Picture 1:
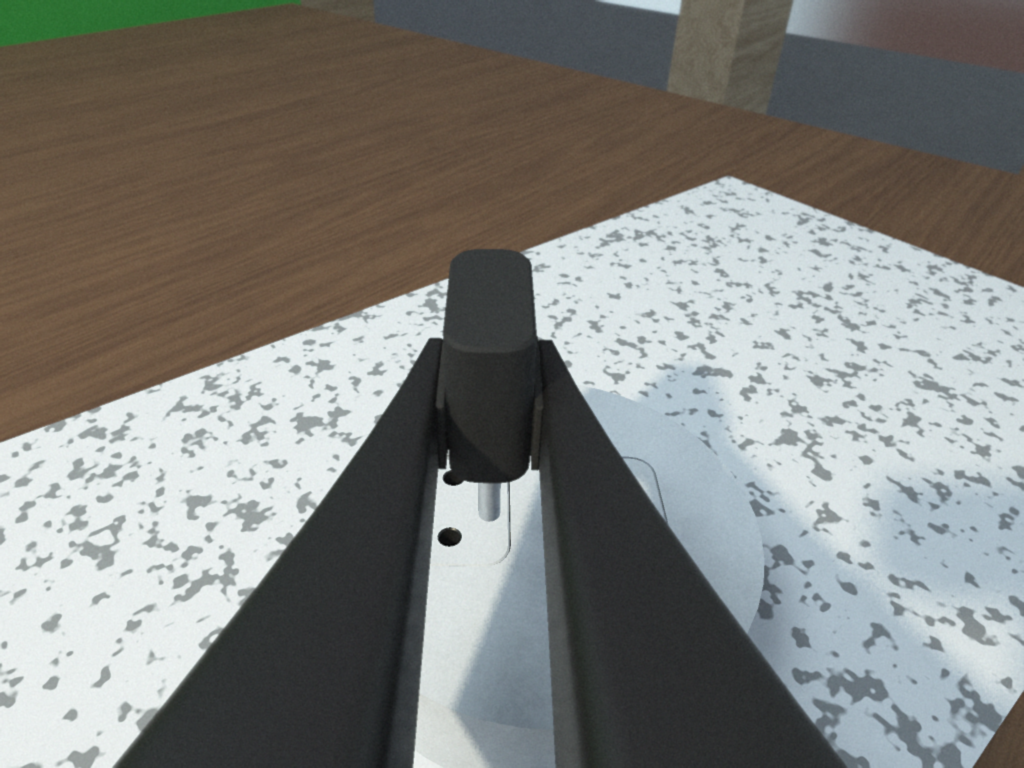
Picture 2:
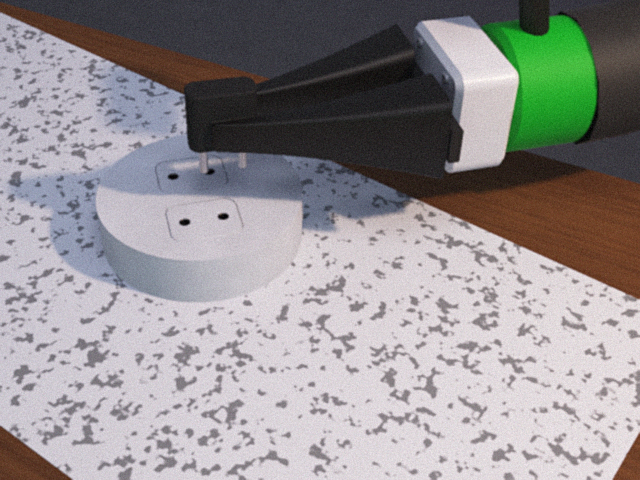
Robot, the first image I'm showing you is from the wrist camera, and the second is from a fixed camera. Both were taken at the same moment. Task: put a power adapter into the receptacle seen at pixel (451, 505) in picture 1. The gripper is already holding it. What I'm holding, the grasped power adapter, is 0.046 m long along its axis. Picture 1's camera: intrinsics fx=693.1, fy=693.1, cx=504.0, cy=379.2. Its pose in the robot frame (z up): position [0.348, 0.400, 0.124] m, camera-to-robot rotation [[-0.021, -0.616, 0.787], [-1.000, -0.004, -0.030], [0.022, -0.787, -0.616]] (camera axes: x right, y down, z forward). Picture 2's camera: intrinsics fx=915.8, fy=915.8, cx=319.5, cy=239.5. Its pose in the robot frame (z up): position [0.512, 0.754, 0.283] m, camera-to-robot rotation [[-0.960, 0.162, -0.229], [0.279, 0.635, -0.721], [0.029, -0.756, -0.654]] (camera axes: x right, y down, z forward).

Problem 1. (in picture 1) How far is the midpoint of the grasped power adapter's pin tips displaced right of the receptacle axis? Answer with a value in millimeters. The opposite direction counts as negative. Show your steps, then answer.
Tip at [489, 479], receptacle at [451, 505]
Gap along the axis ≈ 22.0 mm
Pushed straight in, it lands at [488, 546]
Its miss has a component of 36.5 px right
Scale that way ≈ 4.22 px/mm
Offset = 36.5 / 4.22 = 8.6 mm
So: 8.6

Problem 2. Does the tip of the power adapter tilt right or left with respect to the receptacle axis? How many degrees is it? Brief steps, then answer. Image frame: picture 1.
Tip at [489, 479]
30 mm back along its center line: [490, 367]
If it were straight, that would be at [491, 366]
The difference has a component of 1.1 px left
At about 5.43 px/mm, that's 1.1 / 5.43 = 0.2 mm
Its upper end leans asin(0.2 / 30) = 0° that way
So: 0°

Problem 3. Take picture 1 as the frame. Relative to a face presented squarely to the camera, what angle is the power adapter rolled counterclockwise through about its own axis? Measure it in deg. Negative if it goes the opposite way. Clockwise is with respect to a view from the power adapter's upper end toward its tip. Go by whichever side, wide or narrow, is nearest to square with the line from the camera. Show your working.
Across its tip, its midline runs from [479, 479] to [499, 479]
Square to the camera, that would run from [479, 479] to [499, 479]
So it's rolled about 0°
So: 0

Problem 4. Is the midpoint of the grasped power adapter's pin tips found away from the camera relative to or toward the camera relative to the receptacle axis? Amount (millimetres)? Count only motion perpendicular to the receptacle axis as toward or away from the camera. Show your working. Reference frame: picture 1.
Picture 1: tip at [489, 479], receptacle at [451, 505]
Picture 2: tip at [223, 168], receptacle at [204, 219]
Let g be the gap along the axis, d the offset away from picture 1's camera, and s the offset to the right in picture 1
s ≈ 8.6 mm
In picture 1 it looks 5.0 mm out along the axis: 0.67 g + 0.75 d - 0.03 s = 5.0
In picture 2 it looks 10.9 mm across the axis (right is positive): -0.99 d - 0.17 s = 10.9
Solving: g = 21.8 mm, d = -12.5 mm
So: toward, 12.5 mm

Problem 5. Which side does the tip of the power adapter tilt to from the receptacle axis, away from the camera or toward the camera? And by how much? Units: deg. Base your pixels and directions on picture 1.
away, 1°
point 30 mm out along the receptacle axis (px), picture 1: [448, 412]
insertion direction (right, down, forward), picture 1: [-0.02, 0.79, 0.62]
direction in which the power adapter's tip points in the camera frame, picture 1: [-0.02, 0.78, 0.62]
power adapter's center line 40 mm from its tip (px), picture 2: [220, 98]
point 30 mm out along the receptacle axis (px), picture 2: [200, 169]
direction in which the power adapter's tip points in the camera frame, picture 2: [-0.04, 0.75, 0.66]
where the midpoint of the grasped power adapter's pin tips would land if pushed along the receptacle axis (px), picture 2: [225, 204]

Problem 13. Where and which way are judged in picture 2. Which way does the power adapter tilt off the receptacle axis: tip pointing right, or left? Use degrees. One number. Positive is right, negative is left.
-1

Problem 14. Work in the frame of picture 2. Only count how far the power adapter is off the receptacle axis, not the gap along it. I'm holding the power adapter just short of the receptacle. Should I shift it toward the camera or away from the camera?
I should shift it toward the camera.

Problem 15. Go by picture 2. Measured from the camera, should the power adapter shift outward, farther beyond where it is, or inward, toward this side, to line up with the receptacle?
Inward
